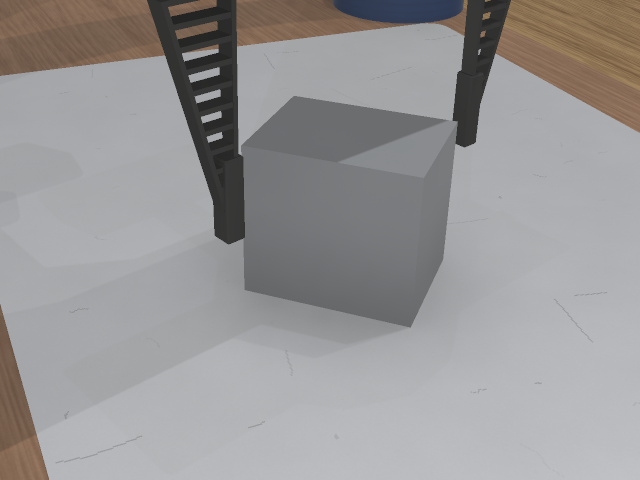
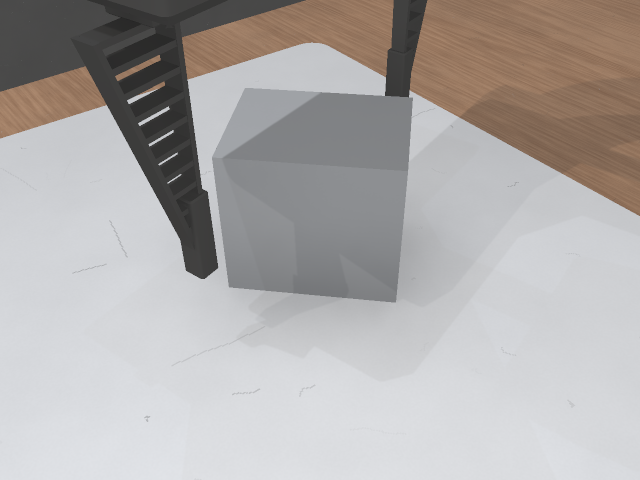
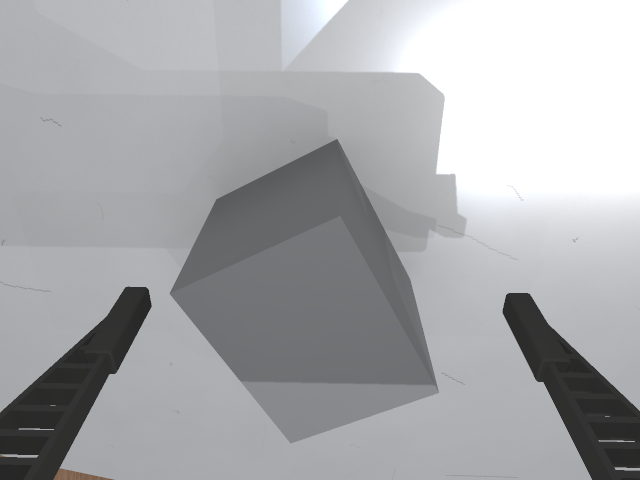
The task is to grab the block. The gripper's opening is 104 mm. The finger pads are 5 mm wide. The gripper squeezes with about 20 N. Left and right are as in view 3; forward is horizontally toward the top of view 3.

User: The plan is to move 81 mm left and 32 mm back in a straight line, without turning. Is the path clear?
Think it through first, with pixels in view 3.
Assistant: Path of the gripper's tip: [326, 299] to [79, 376]
Height above the table: 35 mm to 35 mm
After 25 mm, a finger hits the block at [433, 384].
Answer: No.
